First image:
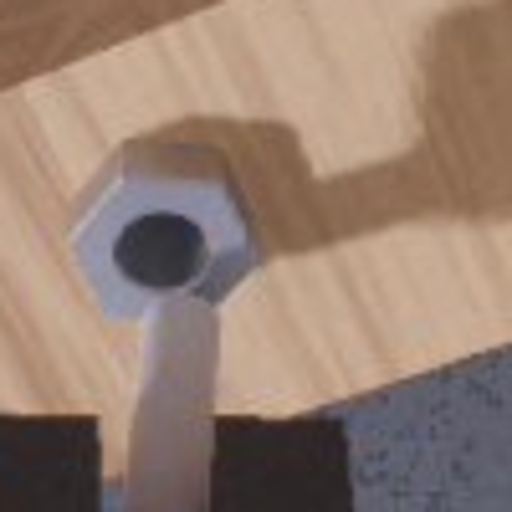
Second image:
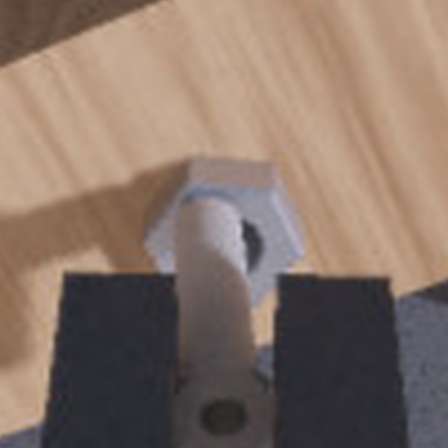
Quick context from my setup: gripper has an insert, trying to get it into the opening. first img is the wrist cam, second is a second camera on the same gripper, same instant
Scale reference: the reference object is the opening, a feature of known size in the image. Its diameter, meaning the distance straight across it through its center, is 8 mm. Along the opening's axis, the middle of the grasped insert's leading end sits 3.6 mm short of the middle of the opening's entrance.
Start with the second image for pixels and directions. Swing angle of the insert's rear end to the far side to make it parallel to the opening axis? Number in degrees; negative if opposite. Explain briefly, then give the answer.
If it were straight, the insert would be seen about 32° from end-on
It's seen about 29° from end-on
Its rear end leans 32 - 29 = 3° to the near side, so its leading end points to the far side
=> 3
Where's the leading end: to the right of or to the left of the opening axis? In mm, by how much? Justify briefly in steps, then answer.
Leading end at [206, 227], opening at [223, 249]
Gap along the axis ≈ 3.6 mm
Pushed straight in, it lands at [207, 208]
Its miss has a component of 17.2 px left
Scale that way ≈ 9.71 px/mm
Offset = 17.2 / 9.71 = 1.8 mm
=> 1.8 mm left
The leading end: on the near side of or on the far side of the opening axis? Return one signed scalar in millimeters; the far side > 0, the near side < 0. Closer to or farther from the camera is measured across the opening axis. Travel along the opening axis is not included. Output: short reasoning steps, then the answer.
The second image: leading end at [206, 227], opening at [223, 249]
The first image: leading end at [181, 324], opening at [162, 253]
Let g be the gap along the axis, d the offset away from the second image's camera, and s the offset to the right in the second image
s ≈ -1.8 mm
In the second image it looks -2.2 mm out along the axis: 0.55 g + 0.84 d + 0.01 s = -2.2
In the first image it looks 6.1 mm out along the axis: 0.55 g - 0.83 d - 0.01 s = 6.1
Solving: g = 3.6 mm, d = -4.9 mm
=> -4.9
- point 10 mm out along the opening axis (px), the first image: [162, 321]
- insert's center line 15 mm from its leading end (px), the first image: [170, 440]
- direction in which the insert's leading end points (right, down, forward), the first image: [0.09, -0.69, 0.72]
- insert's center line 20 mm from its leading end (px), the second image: [216, 334]
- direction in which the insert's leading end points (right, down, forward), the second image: [-0.03, -0.55, 0.84]
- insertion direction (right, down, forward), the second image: [0.03, -0.60, 0.80]
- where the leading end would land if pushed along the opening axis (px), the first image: [181, 301]
